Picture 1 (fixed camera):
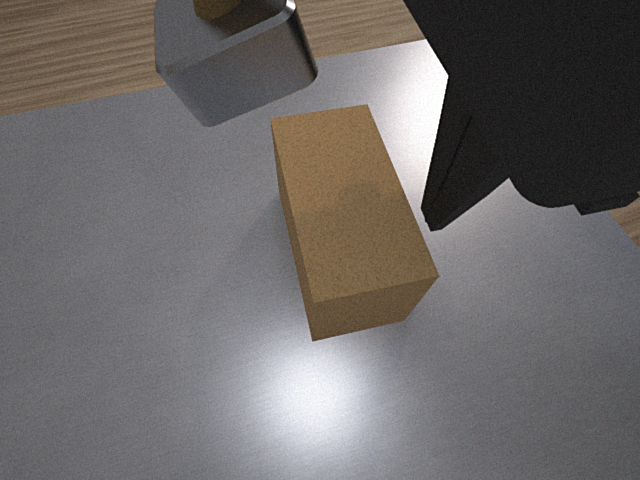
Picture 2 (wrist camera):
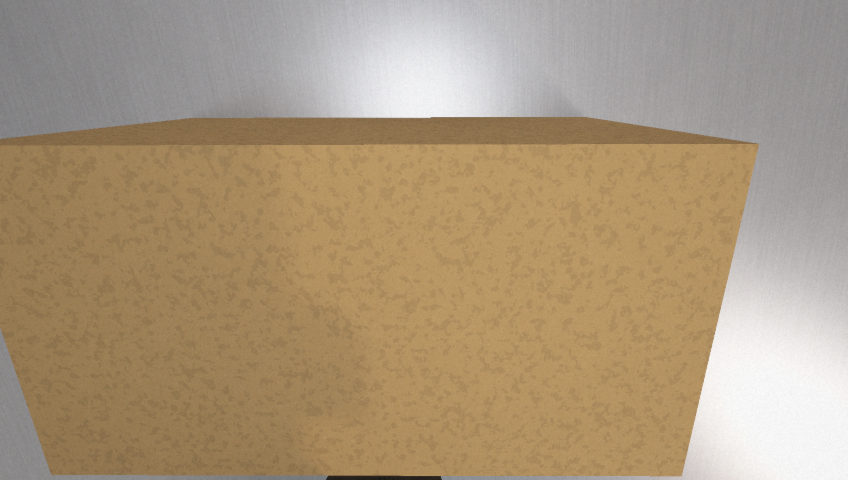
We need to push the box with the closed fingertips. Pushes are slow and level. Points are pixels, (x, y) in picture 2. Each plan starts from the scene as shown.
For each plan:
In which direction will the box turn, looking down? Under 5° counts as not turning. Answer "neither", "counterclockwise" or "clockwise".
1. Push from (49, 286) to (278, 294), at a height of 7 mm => counterclockwise
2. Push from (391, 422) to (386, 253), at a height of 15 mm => neither
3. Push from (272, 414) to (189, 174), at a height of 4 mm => clockwise
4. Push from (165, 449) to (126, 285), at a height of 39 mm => clockwise
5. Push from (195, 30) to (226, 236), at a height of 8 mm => counterclockwise
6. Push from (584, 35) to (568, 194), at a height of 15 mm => clockwise
